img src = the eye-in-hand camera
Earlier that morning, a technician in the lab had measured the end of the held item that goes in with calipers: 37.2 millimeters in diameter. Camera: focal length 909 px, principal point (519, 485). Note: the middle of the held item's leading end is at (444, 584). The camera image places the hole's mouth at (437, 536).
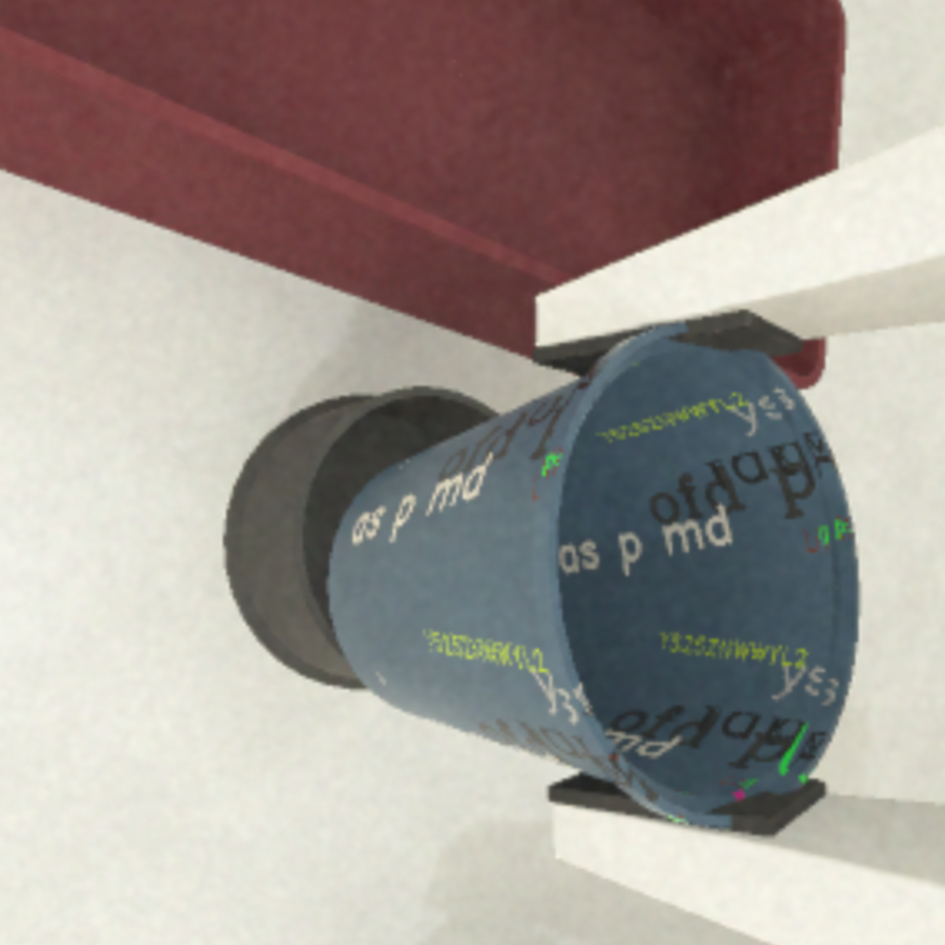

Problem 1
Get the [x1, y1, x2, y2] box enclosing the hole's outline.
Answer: [303, 396, 548, 679]
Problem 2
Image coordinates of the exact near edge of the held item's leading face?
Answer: (328, 588)
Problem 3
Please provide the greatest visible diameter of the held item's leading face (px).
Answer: 261 px
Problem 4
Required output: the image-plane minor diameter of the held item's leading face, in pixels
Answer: 211 px
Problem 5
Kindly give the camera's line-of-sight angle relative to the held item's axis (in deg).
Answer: 36°
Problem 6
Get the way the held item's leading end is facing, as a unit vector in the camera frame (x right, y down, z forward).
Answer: [-0.65, 0.12, 0.75]
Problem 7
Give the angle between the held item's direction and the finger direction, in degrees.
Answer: 14°
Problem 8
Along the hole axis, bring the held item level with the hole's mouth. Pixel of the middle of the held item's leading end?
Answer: (417, 583)
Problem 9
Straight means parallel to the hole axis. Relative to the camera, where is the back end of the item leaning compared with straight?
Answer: Away from the camera
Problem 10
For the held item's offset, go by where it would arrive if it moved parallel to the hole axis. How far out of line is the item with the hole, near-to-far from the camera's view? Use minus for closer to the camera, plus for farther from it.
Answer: -4 mm
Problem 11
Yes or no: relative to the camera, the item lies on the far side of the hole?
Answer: No
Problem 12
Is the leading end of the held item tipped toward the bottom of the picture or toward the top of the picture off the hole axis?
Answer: down
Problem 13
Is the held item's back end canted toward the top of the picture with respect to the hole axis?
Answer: yes
